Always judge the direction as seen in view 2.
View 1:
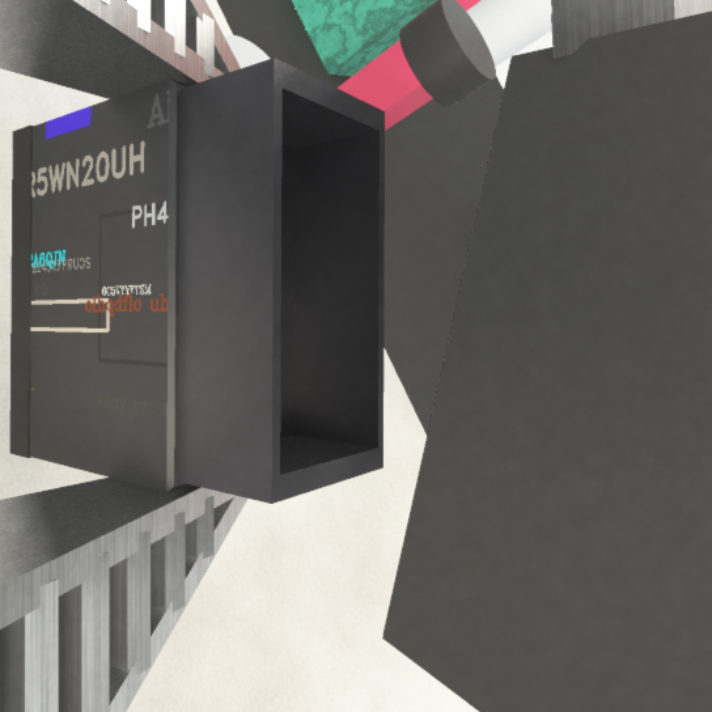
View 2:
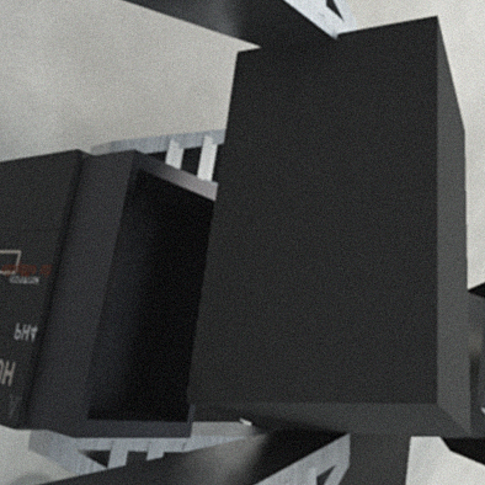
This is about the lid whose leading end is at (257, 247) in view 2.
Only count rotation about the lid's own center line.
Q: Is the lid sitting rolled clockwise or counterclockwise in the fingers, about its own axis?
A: Clockwise

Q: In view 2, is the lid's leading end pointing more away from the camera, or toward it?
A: Away
